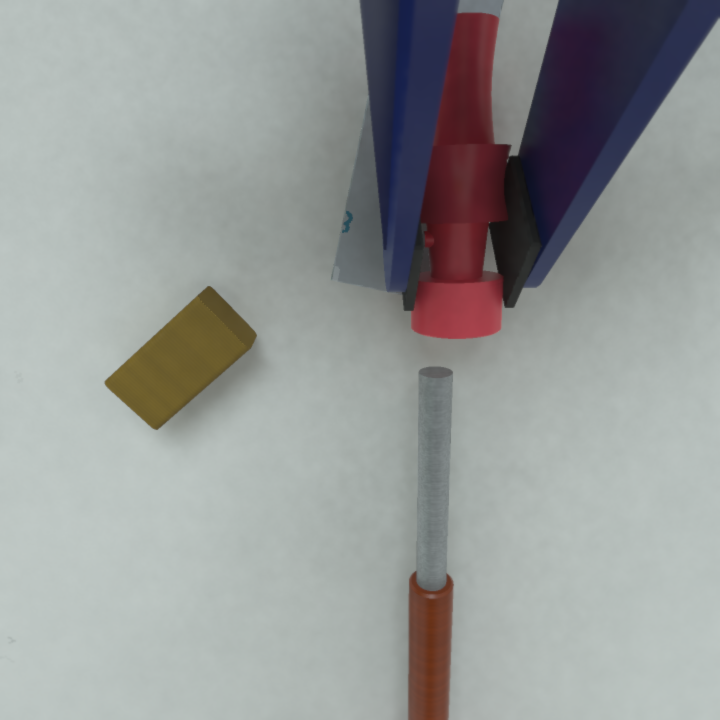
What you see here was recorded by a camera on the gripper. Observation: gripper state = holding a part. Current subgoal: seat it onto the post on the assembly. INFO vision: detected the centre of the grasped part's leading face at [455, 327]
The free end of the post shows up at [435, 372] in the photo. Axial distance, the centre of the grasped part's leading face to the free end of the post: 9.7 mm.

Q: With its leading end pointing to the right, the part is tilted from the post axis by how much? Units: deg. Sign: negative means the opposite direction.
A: 1

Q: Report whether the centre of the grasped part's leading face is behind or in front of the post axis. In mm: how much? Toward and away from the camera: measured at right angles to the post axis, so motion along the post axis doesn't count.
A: 0.9 mm behind

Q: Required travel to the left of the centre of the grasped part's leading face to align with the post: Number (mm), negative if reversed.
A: 3.9

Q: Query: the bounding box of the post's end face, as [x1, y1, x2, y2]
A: [418, 366, 452, 378]

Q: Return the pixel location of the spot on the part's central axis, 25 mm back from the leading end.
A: [457, 204]

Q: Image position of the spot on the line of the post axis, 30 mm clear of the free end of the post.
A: [438, 230]

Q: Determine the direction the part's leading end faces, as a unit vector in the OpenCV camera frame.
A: [0.03, 0.96, 0.29]

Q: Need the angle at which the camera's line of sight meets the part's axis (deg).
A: 76

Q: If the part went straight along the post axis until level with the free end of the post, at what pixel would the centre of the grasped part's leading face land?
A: [454, 371]
